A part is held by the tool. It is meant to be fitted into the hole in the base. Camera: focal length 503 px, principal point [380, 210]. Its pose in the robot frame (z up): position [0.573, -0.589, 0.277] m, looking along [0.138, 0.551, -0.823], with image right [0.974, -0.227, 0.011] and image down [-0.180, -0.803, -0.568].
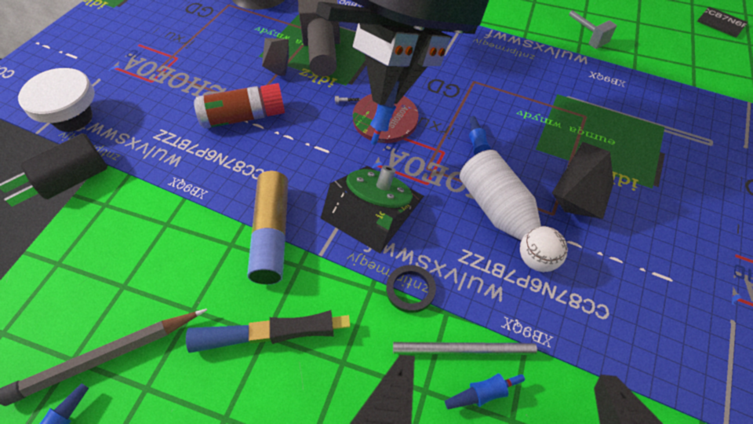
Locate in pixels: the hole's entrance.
[389, 168]
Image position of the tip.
[373, 143]
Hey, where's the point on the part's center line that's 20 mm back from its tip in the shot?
[384, 113]
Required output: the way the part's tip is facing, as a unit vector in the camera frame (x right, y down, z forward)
[-0.32, 0.83, 0.46]
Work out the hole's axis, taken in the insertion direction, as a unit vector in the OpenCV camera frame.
[-0.29, 0.83, 0.48]
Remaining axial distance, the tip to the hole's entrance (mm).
6 mm
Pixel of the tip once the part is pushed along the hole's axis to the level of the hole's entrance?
[370, 152]
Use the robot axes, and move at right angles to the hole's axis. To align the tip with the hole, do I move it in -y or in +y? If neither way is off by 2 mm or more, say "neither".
-y
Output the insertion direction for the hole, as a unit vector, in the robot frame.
[-0.36, -0.34, -0.87]
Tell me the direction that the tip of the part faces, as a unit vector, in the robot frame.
[-0.40, -0.34, -0.85]
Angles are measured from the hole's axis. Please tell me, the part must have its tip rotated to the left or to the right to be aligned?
To the right.
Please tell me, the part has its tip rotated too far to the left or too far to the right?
Too far to the left.
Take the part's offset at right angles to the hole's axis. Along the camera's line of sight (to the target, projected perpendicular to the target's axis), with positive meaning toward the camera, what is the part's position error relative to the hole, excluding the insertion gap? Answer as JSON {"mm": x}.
{"mm": -15}
